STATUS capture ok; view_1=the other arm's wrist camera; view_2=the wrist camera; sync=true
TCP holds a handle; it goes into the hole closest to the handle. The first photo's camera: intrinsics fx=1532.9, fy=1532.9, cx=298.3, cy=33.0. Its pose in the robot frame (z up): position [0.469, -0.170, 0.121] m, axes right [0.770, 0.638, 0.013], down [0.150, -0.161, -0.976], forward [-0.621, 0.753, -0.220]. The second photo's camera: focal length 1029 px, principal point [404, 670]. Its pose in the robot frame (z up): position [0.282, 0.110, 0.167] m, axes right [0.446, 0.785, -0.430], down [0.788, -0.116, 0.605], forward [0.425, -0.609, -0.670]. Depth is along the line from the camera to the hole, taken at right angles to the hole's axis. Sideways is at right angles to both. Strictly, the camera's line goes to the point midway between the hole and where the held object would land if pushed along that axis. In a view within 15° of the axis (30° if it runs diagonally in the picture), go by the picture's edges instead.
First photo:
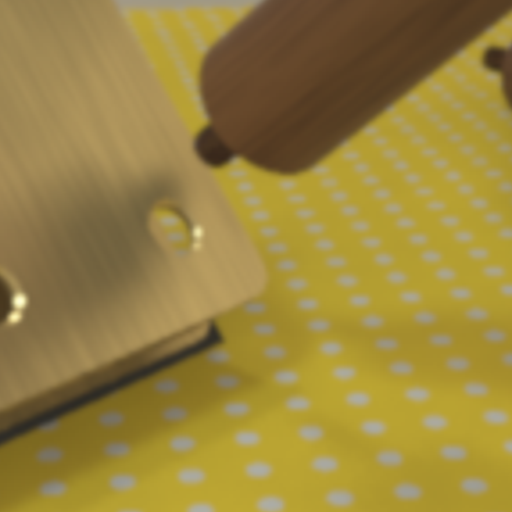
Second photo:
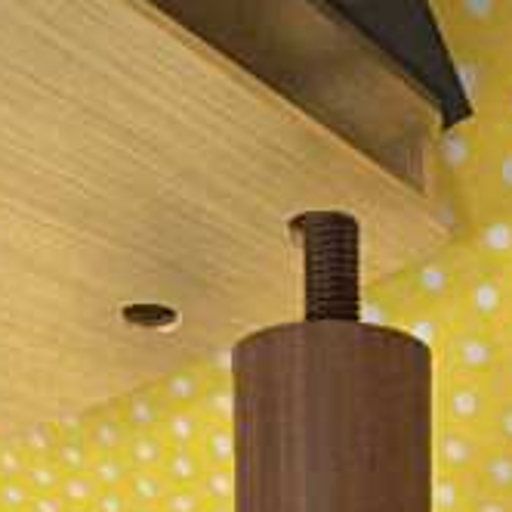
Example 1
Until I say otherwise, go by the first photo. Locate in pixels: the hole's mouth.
[174, 227]
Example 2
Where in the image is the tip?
[211, 149]
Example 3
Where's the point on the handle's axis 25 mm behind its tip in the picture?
[287, 85]
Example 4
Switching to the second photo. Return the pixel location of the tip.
[331, 223]
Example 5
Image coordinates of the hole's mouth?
[320, 231]
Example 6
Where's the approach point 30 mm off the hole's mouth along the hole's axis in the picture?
[328, 422]
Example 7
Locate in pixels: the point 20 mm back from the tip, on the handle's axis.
[332, 367]
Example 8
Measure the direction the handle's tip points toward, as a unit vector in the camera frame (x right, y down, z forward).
[-0.01, -1.00, 0.04]
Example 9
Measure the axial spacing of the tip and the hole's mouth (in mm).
7.0
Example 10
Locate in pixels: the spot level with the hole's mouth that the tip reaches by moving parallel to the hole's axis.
[329, 175]
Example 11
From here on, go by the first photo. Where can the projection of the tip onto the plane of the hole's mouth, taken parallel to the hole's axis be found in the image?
[190, 168]
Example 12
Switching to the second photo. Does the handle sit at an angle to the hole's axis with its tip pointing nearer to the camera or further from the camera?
nearer
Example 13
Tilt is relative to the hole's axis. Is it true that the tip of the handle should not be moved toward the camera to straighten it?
Yes
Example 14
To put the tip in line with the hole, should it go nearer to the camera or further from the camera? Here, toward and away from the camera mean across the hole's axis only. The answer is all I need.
further
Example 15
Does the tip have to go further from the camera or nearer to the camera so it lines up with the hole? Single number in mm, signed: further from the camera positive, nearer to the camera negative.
13.9
